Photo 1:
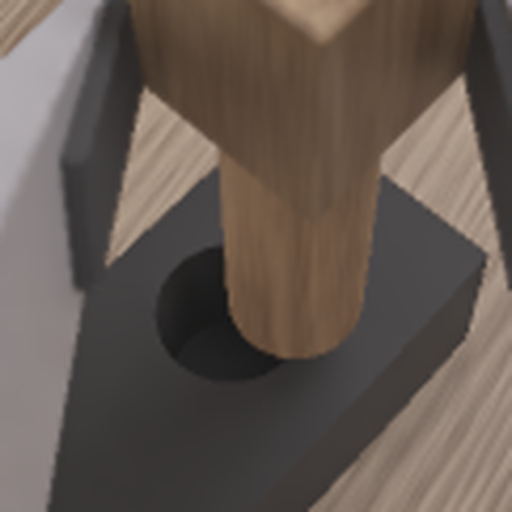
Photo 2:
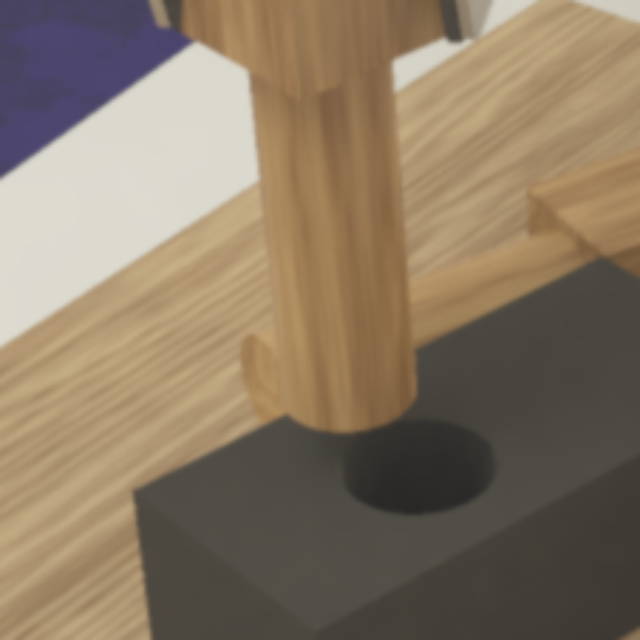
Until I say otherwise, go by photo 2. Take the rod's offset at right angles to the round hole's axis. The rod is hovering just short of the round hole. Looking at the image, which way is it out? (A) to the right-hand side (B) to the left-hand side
B
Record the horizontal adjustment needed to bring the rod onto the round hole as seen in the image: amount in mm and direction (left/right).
9 mm right
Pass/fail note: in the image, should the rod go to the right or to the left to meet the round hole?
To the right
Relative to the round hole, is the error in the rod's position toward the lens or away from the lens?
Away from the lens
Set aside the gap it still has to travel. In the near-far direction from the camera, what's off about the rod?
It's too far from the camera.
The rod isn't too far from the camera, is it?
Yes, it is.
